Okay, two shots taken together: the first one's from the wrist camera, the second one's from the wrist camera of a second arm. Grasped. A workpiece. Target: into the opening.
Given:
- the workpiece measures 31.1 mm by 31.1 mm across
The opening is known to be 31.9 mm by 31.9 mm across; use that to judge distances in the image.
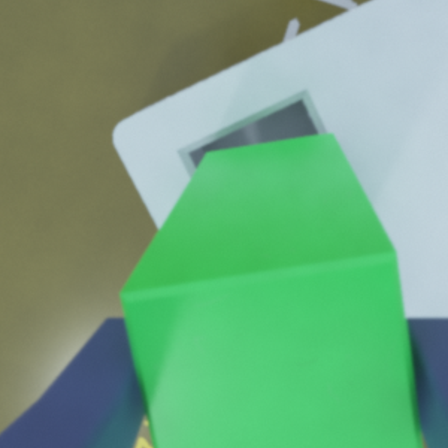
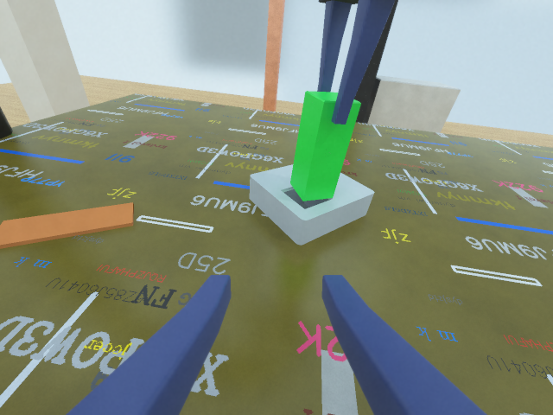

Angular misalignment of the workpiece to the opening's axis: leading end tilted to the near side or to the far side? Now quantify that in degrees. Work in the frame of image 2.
Far side, 1 deg

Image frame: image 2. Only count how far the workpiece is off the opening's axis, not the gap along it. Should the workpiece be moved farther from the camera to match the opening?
No

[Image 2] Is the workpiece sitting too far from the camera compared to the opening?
Yes

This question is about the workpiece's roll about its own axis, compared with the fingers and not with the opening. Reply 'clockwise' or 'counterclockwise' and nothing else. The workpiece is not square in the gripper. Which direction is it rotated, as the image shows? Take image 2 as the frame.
counterclockwise

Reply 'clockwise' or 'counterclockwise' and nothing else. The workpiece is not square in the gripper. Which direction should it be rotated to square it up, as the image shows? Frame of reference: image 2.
clockwise

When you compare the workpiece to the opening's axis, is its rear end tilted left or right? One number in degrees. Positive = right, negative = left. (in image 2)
1

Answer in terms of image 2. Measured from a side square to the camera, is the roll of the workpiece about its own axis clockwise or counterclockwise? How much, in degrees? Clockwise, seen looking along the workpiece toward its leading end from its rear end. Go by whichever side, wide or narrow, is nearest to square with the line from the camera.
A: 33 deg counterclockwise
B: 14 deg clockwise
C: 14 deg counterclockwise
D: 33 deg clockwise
A

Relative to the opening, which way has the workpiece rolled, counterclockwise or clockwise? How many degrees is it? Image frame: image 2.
Clockwise, 16 deg
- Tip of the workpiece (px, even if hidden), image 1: x=279, y=202
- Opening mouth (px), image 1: x=272, y=183
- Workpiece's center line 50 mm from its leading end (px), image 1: x=279, y=281
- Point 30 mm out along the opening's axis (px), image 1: x=274, y=216
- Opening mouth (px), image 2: x=306, y=194
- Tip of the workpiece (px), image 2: x=310, y=191
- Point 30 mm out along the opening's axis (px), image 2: x=312, y=165
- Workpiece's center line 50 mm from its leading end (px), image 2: x=322, y=141
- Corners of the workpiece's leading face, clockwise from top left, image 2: x=291, y=184, x=317, y=182, x=331, y=198, x=303, y=201
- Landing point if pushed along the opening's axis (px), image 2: x=310, y=193
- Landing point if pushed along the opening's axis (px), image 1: x=279, y=200

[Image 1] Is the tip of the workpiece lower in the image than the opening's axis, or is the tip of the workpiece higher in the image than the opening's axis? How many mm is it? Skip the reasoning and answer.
Lower, 4.3 mm
